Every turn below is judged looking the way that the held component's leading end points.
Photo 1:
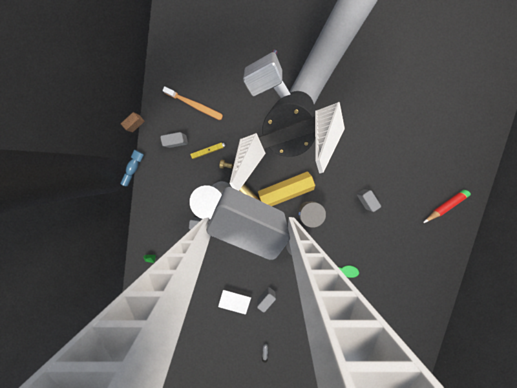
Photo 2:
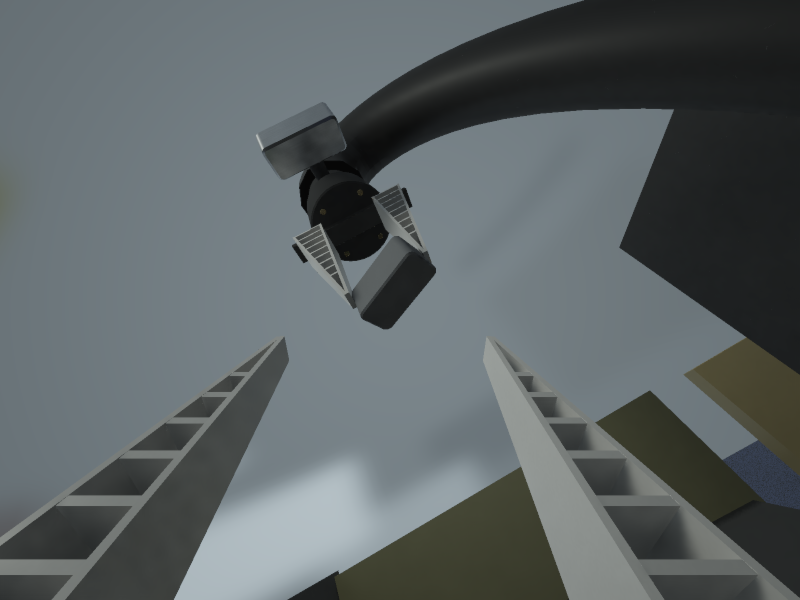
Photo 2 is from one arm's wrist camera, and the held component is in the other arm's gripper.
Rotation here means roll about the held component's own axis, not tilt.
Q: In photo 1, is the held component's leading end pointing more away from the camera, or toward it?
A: away
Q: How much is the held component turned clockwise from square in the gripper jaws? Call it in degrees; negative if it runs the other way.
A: 28
